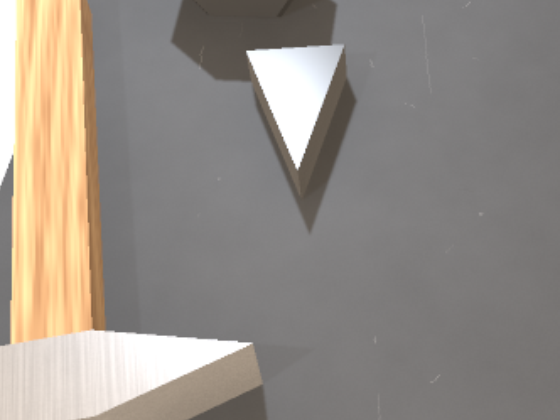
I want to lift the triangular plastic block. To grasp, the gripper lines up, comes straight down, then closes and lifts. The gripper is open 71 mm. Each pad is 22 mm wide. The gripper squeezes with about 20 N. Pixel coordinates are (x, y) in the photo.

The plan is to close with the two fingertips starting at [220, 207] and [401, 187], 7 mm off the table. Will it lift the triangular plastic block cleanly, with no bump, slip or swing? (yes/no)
yes
